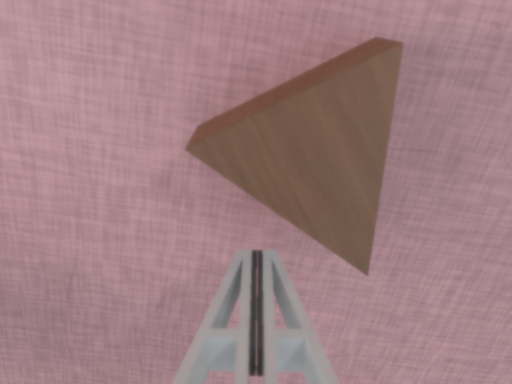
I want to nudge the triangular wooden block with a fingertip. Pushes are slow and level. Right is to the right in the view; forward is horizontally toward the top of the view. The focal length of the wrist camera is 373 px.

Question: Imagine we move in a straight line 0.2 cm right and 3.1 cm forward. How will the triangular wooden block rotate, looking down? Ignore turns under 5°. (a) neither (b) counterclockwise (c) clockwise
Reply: c

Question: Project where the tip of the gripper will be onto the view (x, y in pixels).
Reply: [266, 159]

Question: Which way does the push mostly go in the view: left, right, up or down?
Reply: up
